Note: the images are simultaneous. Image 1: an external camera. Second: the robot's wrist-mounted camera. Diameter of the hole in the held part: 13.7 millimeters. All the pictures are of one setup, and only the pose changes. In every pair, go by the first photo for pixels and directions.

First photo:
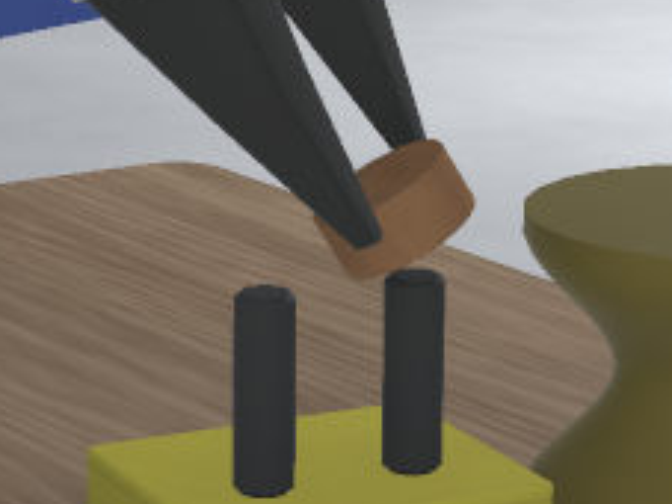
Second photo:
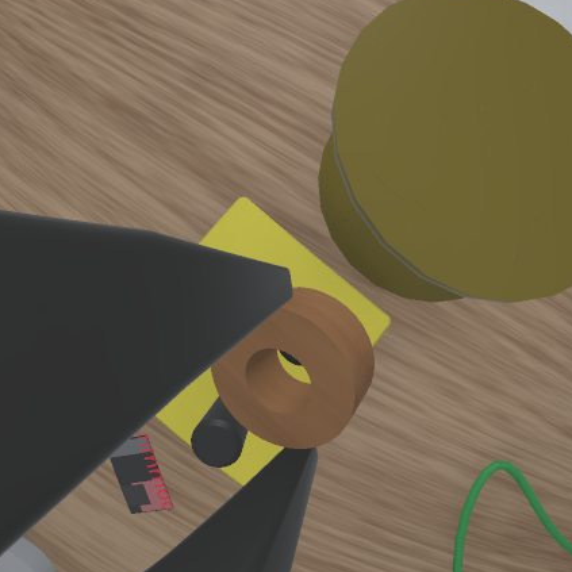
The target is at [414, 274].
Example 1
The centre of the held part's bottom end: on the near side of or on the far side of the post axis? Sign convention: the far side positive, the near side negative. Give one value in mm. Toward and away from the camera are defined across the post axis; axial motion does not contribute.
-2.3
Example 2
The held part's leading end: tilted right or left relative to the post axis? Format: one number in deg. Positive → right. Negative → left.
+31
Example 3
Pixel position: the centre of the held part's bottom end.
[411, 236]
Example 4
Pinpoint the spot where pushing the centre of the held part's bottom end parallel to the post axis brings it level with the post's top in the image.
[410, 276]
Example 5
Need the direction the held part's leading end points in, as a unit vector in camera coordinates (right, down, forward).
[0.46, 0.82, 0.34]

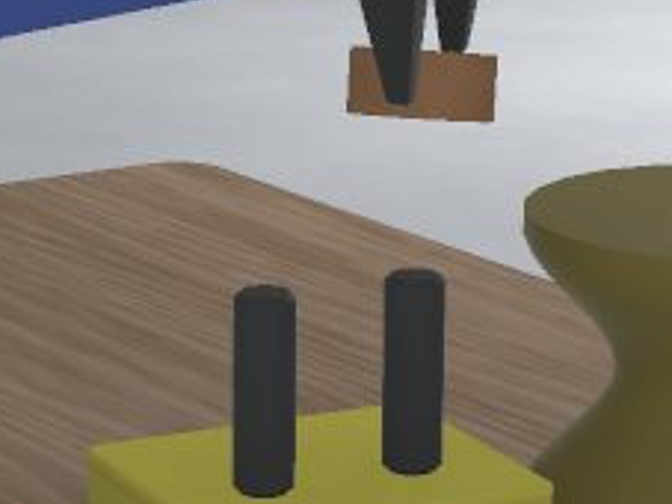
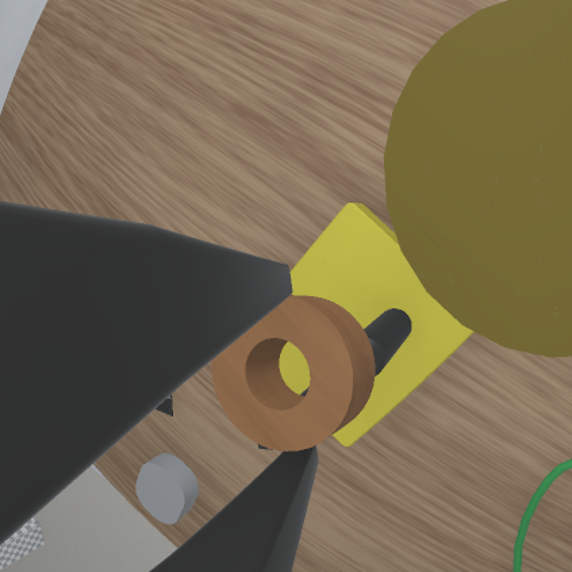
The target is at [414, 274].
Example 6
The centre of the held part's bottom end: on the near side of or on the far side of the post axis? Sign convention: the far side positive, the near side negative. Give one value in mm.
+8.5
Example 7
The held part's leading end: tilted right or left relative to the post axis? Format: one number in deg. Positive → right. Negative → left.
-3
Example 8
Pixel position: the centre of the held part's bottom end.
[420, 117]
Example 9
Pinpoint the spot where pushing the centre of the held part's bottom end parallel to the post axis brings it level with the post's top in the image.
[417, 263]
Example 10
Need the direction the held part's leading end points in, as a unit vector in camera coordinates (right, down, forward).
[-0.07, 1.00, 0.04]

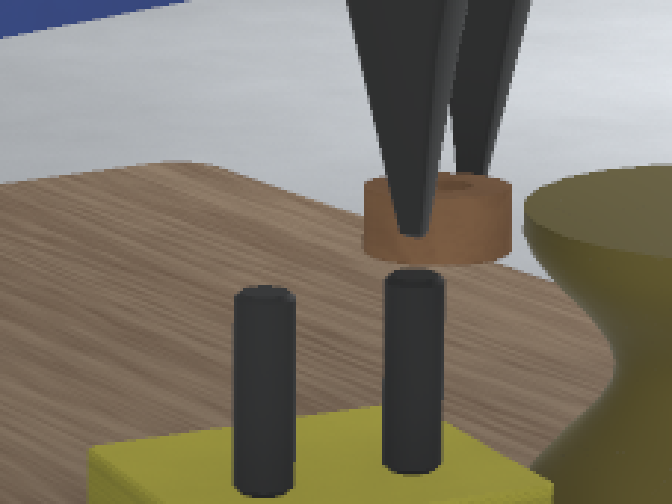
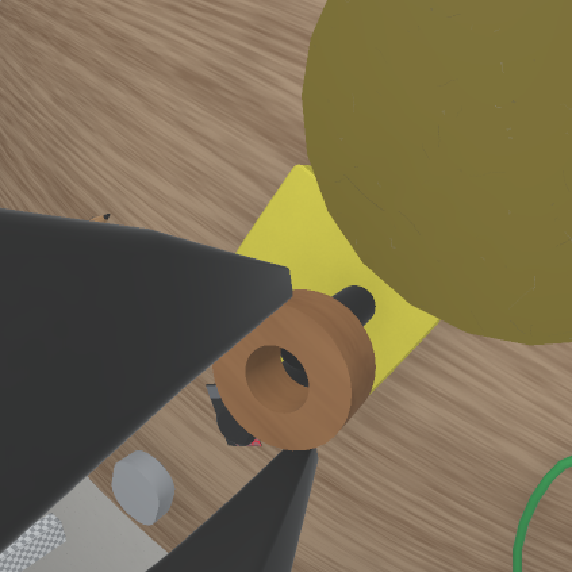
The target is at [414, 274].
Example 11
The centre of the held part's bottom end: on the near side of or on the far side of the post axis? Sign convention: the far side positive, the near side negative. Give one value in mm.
-1.5
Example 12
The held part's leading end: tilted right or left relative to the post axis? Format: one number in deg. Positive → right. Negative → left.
+1
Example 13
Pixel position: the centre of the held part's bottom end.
[437, 251]
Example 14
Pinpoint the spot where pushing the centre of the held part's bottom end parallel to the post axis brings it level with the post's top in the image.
[437, 276]
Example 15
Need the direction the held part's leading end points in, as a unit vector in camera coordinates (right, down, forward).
[-0.02, 0.98, 0.17]

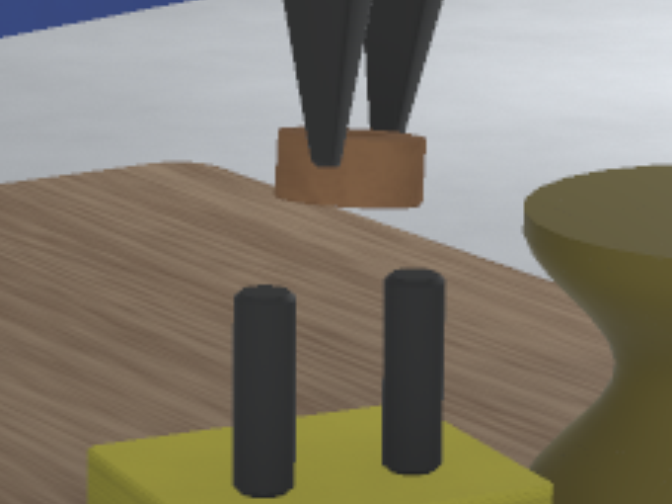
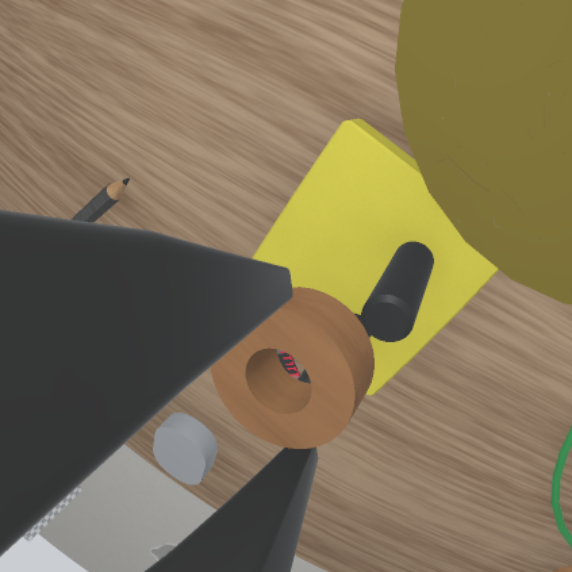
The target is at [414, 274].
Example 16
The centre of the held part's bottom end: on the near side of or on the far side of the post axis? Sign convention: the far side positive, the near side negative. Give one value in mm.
+4.1
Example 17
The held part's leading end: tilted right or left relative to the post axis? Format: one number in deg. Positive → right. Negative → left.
-3
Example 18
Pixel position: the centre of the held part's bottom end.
[348, 200]
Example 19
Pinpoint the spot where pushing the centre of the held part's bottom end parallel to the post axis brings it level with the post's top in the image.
[347, 268]
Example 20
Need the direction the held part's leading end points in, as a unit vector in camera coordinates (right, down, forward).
[-0.07, 0.99, 0.08]

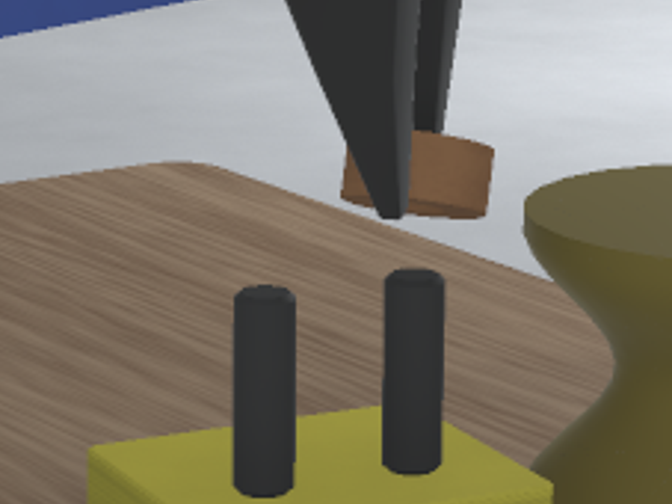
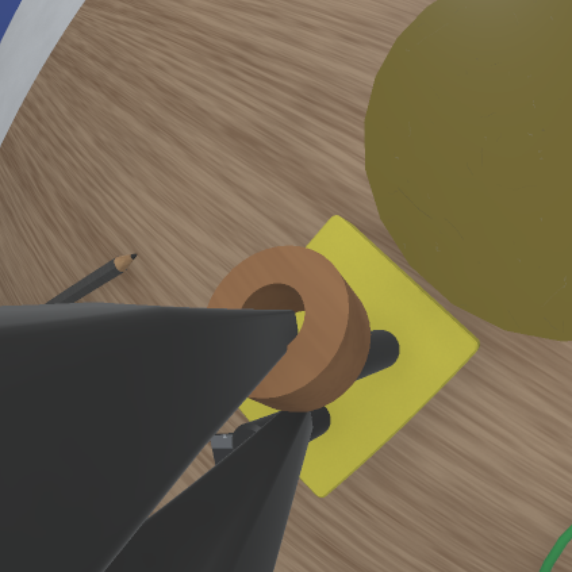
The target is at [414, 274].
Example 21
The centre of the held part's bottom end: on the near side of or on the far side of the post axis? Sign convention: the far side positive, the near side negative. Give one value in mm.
+5.4
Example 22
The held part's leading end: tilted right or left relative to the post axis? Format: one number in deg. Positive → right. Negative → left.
-6
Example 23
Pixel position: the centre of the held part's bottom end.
[413, 207]
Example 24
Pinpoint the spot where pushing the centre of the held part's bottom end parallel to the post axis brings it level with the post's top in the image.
[412, 267]
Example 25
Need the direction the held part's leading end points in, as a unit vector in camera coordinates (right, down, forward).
[-0.11, 0.99, -0.13]

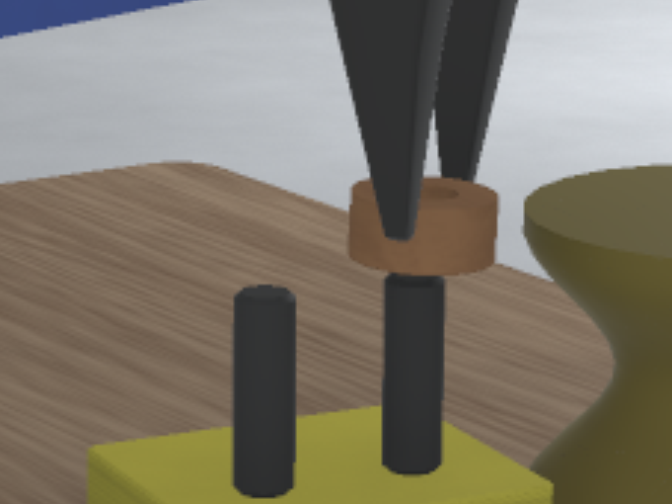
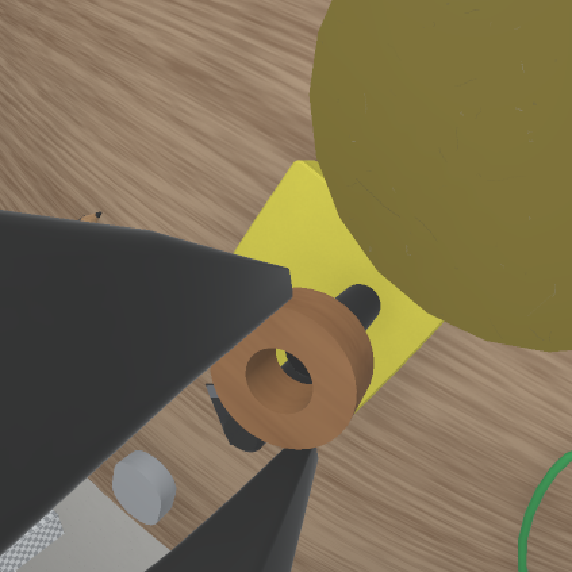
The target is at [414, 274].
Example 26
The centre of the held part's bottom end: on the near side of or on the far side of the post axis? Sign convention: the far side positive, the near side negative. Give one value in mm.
+1.3
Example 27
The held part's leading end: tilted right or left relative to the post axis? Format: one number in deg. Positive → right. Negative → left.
-2
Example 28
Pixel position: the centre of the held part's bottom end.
[421, 257]
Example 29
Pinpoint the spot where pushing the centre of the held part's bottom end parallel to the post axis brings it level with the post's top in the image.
[421, 272]
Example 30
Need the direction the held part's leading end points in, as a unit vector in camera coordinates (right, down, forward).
[-0.08, 0.97, 0.22]
